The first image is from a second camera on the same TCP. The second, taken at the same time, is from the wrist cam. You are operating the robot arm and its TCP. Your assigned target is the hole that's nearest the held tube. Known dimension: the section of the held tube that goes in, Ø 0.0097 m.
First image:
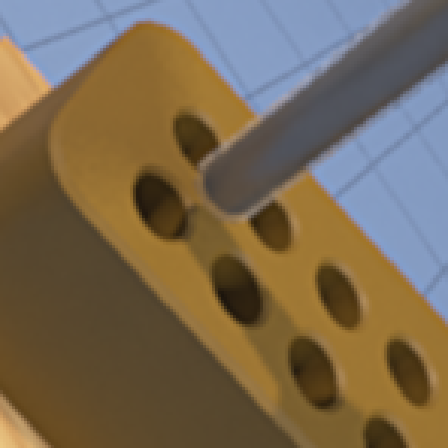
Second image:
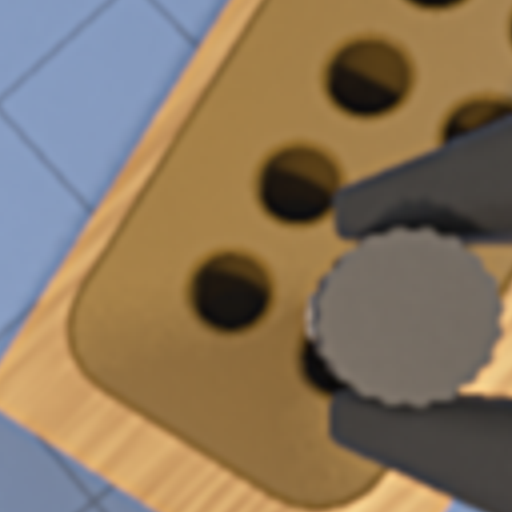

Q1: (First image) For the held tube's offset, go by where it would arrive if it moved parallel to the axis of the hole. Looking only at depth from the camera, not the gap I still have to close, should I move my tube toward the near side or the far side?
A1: Toward the near side.
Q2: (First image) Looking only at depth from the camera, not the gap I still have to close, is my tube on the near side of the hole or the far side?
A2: It's on the far side.
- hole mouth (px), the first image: (164, 204)
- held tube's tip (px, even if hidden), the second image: (346, 316)
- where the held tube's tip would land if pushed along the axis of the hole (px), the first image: (187, 213)
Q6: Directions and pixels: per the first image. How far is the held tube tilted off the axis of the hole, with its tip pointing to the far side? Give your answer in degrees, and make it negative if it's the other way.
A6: 5
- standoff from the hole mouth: 7.1 mm
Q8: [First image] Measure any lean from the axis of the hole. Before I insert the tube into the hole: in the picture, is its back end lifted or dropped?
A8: Lifted
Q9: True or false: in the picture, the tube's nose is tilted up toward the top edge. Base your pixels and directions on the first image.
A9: False
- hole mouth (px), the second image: (343, 357)
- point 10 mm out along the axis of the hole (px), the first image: (211, 173)
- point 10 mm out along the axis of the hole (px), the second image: (347, 349)
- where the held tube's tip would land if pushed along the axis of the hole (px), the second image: (343, 322)
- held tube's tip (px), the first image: (221, 192)
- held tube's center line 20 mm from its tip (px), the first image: (311, 122)
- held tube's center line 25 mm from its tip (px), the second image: (358, 316)
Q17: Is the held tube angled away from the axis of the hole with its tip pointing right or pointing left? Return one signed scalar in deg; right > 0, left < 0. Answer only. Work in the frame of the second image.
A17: 0
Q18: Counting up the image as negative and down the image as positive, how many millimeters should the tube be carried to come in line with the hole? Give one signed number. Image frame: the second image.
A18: +4.4 mm
